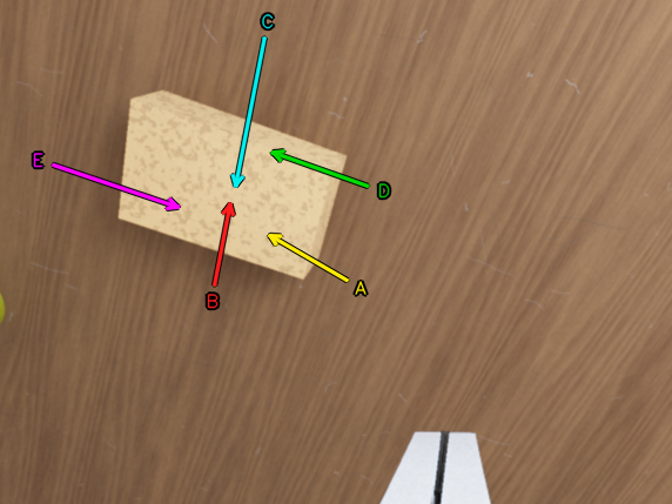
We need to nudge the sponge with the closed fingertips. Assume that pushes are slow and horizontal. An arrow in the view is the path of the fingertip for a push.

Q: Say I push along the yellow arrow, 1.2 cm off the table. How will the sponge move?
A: It slides, and turns clockwise by about 10° (seen from above).
